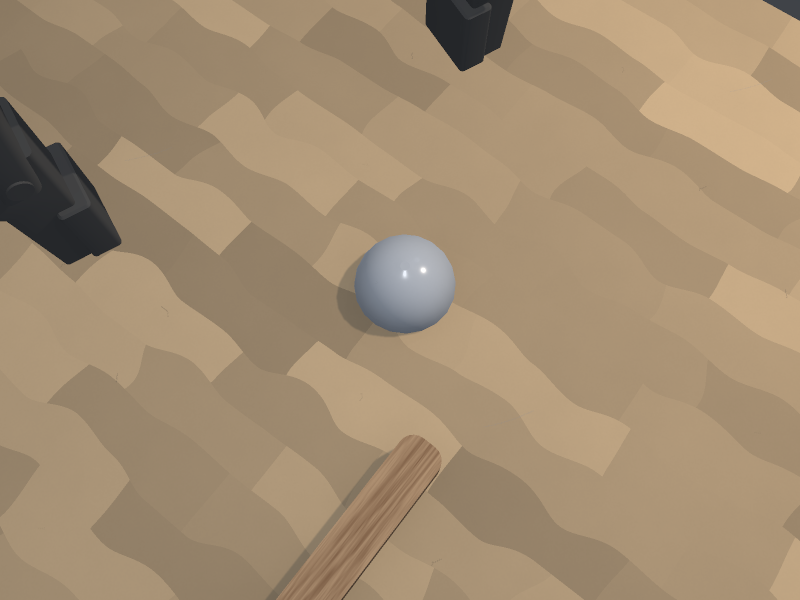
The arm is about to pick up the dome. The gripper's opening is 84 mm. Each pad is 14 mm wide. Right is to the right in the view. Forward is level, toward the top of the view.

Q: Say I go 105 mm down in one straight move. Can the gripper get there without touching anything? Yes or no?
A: Yes
